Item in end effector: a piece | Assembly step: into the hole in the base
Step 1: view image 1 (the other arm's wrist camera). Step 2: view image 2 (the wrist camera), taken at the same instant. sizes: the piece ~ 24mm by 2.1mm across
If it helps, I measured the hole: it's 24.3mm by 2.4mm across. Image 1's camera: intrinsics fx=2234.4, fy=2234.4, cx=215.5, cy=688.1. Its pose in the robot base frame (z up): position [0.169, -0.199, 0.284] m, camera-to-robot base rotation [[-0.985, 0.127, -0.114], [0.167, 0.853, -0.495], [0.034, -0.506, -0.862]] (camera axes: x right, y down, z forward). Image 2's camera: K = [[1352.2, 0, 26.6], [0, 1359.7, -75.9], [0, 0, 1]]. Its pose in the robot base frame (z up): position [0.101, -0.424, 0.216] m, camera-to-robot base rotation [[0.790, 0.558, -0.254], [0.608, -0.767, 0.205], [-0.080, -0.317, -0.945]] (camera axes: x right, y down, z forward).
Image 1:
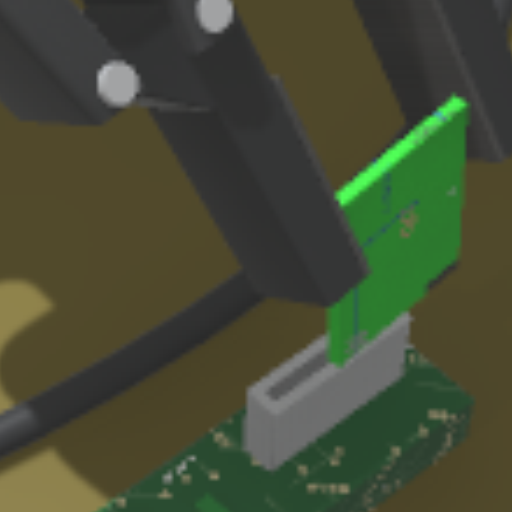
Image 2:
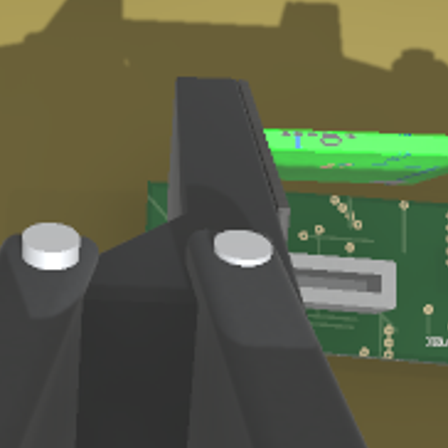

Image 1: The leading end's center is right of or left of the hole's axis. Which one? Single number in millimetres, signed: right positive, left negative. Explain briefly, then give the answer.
Leading end at (394, 313), hole at (330, 353)
Gap along the axis ≈ 19.7 mm
Pushed straight in, it lands at (380, 401)
Its miss has a component of 56.1 px right
Scale that way ≈ 6.83 px/mm
Offset = 56.1 / 6.83 = 8.2 mm
Final answer: 8.2
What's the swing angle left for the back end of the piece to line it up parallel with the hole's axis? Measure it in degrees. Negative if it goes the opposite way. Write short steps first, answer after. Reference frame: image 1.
Leading end at (394, 313)
30 mm back along its center line: (397, 163)
If it were straight, that would be at (418, 158)
The difference has a component of 20.8 px left
At about 7.93 px/mm, that's 20.8 / 7.93 = 2.6 mm
Its back end leans asin(2.6 / 30) = 5° that way, so its leading end points right
Final answer: -5
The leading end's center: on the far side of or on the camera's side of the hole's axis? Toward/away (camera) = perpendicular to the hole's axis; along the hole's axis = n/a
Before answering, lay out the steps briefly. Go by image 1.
Leading end at (394, 313), hole at (330, 353)
Gap along the axis ≈ 19.7 mm
Pushed straight in, it lands at (380, 401)
Its miss has a component of 40.7 px towards the camera
Scale that way ≈ 5.38 px/mm
Offset = 40.7 / 5.38 = 7.6 mm
Final answer: camera's side
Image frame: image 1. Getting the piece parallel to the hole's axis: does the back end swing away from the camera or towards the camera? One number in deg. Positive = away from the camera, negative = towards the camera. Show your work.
Leading end at (394, 313)
30 mm back along its center line: (397, 163)
If it were straight, that would be at (418, 158)
The difference has a component of 6.3 px towards the camera
At about 5.84 px/mm, that's 6.3 / 5.84 = 1.1 mm
Its back end leans asin(1.1 / 30) = 2° that way, so its leading end points away from the camera
Final answer: 2
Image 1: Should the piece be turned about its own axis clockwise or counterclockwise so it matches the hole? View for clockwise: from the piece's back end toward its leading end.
clockwise
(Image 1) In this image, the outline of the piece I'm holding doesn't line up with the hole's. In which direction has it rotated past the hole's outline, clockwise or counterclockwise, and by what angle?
Counterclockwise, 3°.
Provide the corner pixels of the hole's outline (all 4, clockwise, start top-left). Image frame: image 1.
(264, 391), (383, 307), (394, 316), (275, 401)
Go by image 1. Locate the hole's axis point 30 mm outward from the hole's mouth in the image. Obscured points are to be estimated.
(347, 213)
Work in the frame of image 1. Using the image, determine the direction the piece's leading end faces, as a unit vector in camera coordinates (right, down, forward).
[0.06, 0.49, 0.87]
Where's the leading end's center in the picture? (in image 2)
(313, 172)
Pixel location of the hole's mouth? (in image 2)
(289, 276)
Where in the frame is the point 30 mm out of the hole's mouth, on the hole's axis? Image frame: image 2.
(316, 257)
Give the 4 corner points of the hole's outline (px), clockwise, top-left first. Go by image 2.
(199, 260), (381, 274), (381, 293), (198, 278)
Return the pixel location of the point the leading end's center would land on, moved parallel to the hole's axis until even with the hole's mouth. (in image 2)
(295, 193)
